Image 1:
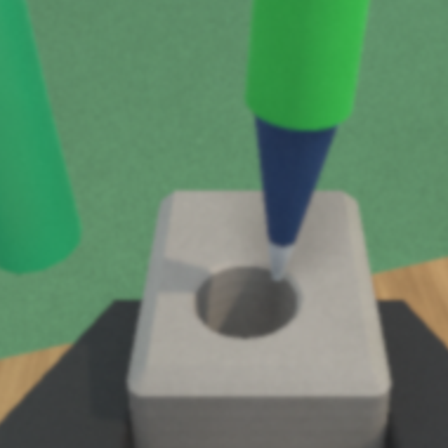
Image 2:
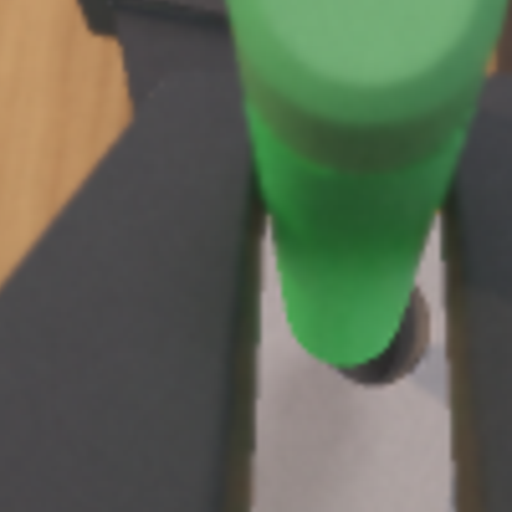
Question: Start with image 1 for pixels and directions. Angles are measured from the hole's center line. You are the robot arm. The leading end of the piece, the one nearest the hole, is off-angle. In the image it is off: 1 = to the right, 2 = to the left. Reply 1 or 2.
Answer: 2

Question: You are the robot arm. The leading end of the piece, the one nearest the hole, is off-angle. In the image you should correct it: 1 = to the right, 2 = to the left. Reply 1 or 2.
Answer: 1

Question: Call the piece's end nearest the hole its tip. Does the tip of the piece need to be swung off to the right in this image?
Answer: Yes.

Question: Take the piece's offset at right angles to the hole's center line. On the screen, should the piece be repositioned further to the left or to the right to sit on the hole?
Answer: It should be repositioned further to the left.

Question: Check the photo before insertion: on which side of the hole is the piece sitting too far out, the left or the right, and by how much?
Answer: The right, 3 mm

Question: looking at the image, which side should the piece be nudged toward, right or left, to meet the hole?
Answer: left

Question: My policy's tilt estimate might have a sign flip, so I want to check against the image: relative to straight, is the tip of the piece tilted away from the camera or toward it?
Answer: The tip is tilted away from the camera.

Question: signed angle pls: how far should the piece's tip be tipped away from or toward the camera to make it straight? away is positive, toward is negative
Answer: -2°

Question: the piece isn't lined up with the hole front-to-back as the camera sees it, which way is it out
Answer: back, away from the camera
